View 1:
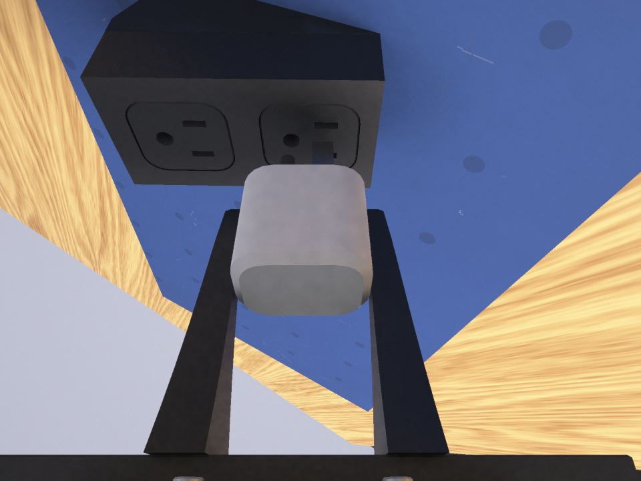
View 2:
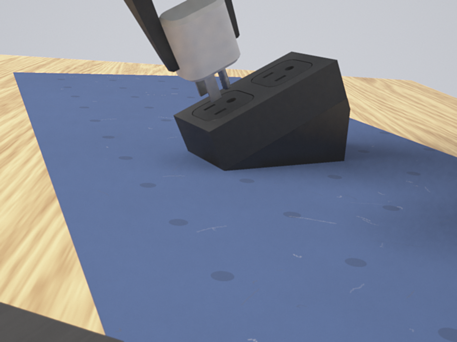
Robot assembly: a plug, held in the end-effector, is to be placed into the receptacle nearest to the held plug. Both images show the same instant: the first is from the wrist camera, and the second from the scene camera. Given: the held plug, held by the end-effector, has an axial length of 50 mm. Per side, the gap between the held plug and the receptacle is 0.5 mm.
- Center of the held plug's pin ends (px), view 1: (306, 159)
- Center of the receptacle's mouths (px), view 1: (309, 140)
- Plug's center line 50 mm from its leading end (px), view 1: (302, 290)
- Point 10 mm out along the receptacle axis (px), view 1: (308, 163)
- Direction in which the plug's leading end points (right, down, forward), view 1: [0.00, -0.75, 0.66]
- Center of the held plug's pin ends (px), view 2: (218, 92)
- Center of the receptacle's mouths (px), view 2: (222, 105)
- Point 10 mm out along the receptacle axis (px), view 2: (216, 88)
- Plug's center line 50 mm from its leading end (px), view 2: (189, 7)
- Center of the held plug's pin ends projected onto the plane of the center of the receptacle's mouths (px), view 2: (222, 103)
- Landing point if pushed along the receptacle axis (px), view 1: (307, 144)
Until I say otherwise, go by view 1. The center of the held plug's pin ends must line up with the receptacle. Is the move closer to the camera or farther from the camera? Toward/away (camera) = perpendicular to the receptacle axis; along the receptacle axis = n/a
Closer
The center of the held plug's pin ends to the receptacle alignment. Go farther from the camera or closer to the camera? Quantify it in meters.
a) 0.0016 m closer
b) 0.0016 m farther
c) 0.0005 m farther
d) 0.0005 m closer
a
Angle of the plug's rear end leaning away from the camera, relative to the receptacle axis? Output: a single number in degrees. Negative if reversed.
-6.2
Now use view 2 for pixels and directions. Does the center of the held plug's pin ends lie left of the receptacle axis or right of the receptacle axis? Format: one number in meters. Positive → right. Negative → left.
0.0003
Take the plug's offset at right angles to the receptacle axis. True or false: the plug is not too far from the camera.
False
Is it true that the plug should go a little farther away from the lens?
No
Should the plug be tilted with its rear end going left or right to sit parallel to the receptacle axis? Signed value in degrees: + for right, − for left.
-1.2
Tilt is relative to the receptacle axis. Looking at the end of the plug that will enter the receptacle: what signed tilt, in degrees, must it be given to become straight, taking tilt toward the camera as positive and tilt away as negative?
6.1°
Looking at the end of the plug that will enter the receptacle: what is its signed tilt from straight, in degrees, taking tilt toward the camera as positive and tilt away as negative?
-6.1°
